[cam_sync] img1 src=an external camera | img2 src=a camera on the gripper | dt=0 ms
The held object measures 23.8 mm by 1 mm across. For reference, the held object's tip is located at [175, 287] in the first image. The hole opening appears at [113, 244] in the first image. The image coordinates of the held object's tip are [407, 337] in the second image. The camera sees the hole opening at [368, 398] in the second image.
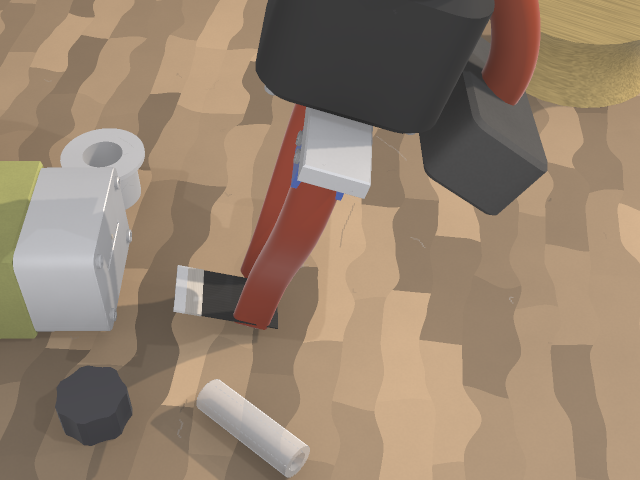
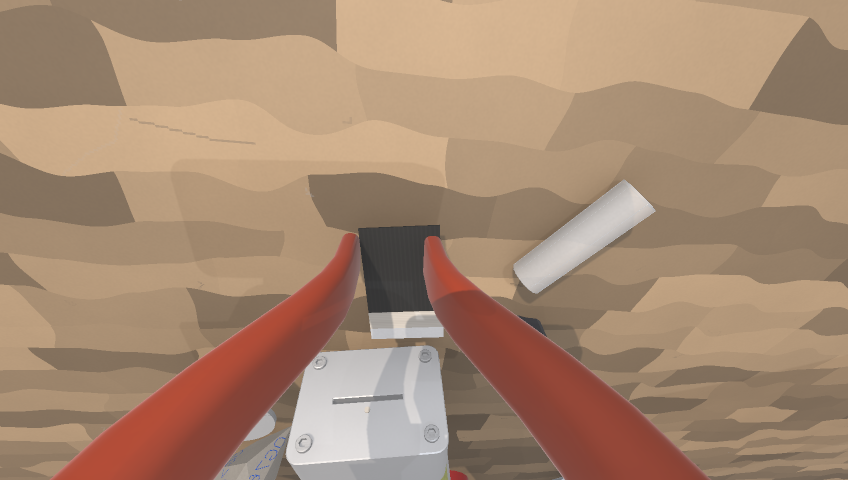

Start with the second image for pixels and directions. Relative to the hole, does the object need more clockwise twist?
No.
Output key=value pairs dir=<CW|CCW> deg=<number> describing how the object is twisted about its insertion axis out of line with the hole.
dir=CW deg=4.9
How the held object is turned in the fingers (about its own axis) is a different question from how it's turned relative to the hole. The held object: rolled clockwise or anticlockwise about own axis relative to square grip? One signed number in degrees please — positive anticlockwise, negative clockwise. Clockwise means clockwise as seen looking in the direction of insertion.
-6.3
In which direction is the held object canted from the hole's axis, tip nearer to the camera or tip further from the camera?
nearer
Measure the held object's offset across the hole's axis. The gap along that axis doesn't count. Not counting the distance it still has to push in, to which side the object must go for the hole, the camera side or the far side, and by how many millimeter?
To the camera side, 5.5 mm.
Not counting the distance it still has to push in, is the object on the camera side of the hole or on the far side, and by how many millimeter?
On the far side, 5.5 mm.
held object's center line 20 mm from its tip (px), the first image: [229, 297]
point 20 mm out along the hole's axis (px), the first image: [167, 244]
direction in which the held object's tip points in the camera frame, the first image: [-0.96, -0.18, -0.22]
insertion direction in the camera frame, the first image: [-1.00, 0.01, 0.01]
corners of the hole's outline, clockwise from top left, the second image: [333, 398], [402, 393], [402, 398], [332, 403]
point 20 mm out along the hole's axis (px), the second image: [361, 367]
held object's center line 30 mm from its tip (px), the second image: [400, 253]
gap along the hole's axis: 23.8 mm
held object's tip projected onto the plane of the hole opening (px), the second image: [409, 375]
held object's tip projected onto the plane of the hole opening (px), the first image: [110, 288]
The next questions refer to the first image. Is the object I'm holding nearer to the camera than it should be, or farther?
It's nearer than it should be.
